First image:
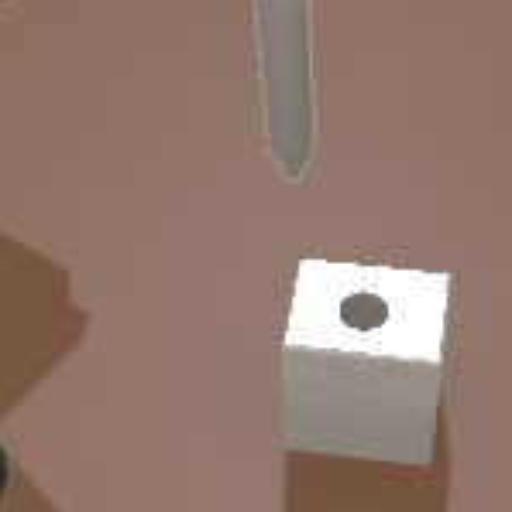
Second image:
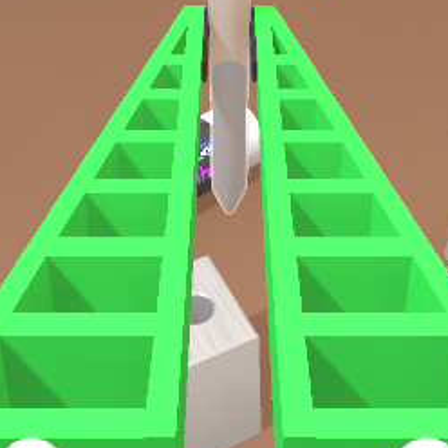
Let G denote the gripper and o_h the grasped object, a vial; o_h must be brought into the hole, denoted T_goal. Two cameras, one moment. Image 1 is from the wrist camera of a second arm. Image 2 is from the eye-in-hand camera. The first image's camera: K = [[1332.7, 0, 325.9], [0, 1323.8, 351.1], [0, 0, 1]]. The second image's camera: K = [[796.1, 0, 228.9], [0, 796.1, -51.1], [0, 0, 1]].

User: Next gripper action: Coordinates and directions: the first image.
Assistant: Move the vial 13 mm right and 3 mm to the far side. Then slide it straight in.
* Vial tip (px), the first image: (293, 179)
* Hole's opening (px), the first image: (364, 310)
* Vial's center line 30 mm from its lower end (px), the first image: (284, 41)
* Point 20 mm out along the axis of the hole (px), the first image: (366, 241)
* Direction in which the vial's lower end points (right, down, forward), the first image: [0.03, 0.59, 0.80]
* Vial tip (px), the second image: (229, 211)
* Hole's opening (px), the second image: (195, 308)
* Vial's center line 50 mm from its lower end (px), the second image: (229, 21)
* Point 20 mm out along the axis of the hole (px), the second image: (191, 249)
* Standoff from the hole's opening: 39 mm
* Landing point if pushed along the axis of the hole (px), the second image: (234, 336)
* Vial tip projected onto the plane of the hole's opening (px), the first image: (296, 323)
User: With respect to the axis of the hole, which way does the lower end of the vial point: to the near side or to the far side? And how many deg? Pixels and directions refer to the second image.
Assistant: Far side, 1°
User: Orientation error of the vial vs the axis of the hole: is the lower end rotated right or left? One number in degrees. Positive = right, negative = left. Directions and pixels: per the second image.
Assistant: -2
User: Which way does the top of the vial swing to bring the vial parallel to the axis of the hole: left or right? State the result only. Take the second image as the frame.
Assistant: Left
